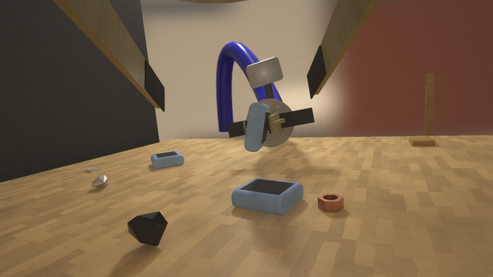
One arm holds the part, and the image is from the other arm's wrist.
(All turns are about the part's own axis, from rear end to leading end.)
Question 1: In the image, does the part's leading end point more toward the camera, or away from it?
Toward
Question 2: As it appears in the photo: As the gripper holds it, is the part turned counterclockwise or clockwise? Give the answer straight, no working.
Clockwise
